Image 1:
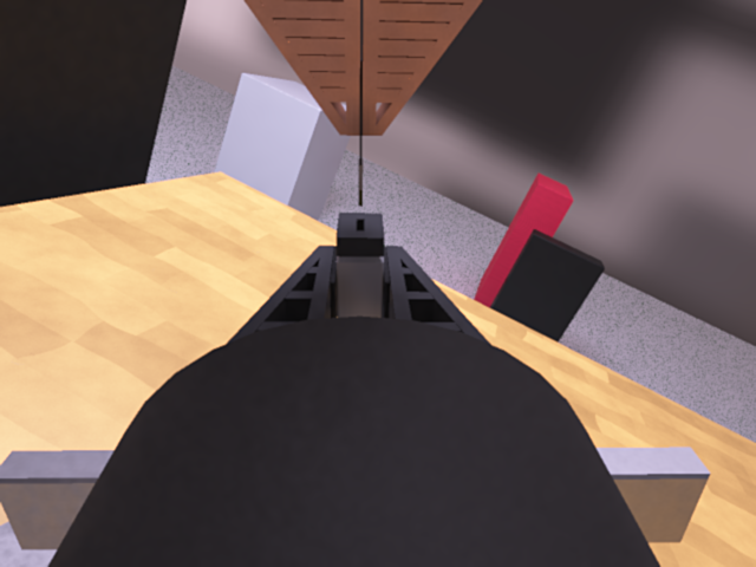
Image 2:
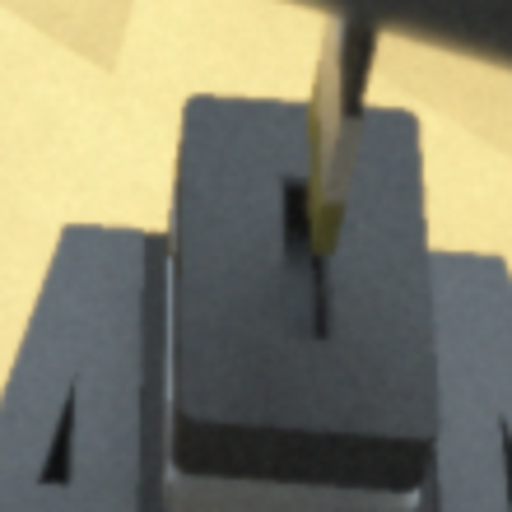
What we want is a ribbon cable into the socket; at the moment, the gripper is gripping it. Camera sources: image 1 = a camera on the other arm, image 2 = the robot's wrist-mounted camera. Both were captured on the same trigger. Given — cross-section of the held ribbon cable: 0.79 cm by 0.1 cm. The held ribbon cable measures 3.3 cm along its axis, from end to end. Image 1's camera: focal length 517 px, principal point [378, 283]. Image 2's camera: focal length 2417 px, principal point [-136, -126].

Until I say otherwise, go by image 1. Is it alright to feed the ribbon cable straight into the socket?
Yes. It's lined up and straight, so guide it straight in.
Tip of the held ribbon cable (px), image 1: [360, 201]
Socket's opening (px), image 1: [360, 224]
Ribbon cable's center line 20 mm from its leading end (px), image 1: [361, 118]
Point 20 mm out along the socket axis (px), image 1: [360, 145]
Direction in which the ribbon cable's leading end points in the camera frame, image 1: [-0.02, 0.90, 0.44]
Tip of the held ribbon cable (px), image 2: [320, 181]
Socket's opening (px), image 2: [305, 256]
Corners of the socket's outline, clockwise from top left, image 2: [284, 180], [321, 182], [326, 336], [287, 333]
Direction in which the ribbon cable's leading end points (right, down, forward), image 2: [0.01, 0.68, 0.74]
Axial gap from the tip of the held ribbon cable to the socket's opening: 6.1 mm
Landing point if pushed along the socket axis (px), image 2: [305, 256]
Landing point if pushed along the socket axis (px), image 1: [360, 224]
